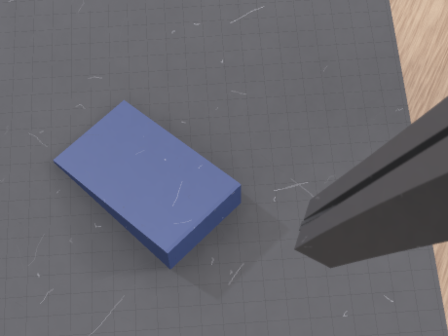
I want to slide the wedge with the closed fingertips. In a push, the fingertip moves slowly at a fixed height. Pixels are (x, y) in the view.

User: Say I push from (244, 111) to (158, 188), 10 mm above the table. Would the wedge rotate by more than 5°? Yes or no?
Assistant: No
